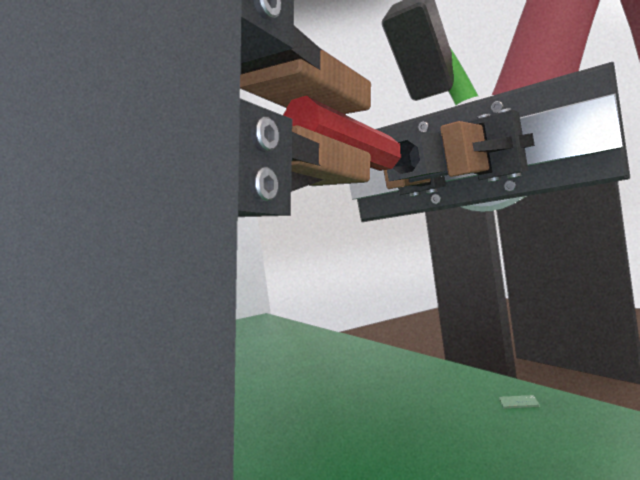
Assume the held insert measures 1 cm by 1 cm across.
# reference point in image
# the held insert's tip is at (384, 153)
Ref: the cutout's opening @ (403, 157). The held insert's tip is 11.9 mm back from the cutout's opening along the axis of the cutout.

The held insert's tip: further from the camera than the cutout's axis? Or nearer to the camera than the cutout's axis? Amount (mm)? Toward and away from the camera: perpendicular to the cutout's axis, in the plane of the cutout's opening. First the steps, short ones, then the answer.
Tip at (384, 153), cutout at (403, 157)
Gap along the axis ≈ 11.9 mm
Pushed straight in, it lands at (399, 153)
Its miss has a component of 4.1 px further from the camera
Scale that way ≈ 2.89 px/mm
Offset = 4.1 / 2.89 = 1.4 mm
Answer: further, 1.4 mm

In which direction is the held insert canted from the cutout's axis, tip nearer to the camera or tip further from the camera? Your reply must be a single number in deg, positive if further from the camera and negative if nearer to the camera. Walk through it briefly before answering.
Tip at (384, 153)
30 mm back along its center line: (332, 132)
If it were straight, that would be at (335, 154)
The difference has a component of 3.5 px further from the camera
At about 3.45 px/mm, that's 3.5 / 3.45 = 1.0 mm
Its tail end leans asin(1.0 / 30) = 2° that way, so its tip points nearer to the camera
Answer: -2

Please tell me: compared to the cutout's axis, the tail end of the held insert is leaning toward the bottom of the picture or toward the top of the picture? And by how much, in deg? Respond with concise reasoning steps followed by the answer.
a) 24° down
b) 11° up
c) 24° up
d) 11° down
Tip at (384, 153)
30 mm back along its center line: (332, 132)
If it were straight, that would be at (335, 154)
The difference has a component of 22.3 px toward the top of the picture
At about 4.08 px/mm, that's 22.3 / 4.08 = 5.5 mm
Its tail end leans asin(5.5 / 30) = 11° that way, so its tip points toward the bottom of the picture
Answer: b

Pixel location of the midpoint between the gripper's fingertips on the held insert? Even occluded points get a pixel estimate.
(340, 135)

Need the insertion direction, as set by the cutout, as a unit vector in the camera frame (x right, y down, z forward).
[0.53, -0.17, 0.83]

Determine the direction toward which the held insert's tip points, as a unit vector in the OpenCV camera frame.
[0.55, 0.02, 0.83]

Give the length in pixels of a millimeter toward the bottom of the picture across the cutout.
3.1
